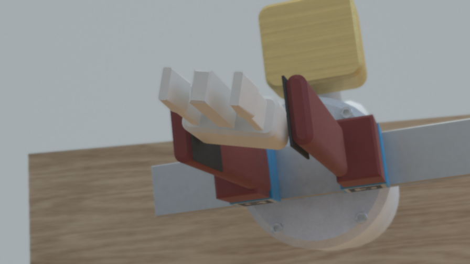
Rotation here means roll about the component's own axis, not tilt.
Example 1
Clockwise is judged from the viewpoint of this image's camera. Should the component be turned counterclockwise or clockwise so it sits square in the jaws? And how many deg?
Counterclockwise, 14 degrees
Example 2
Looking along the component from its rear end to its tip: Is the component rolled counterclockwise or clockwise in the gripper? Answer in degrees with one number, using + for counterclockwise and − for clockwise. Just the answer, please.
14
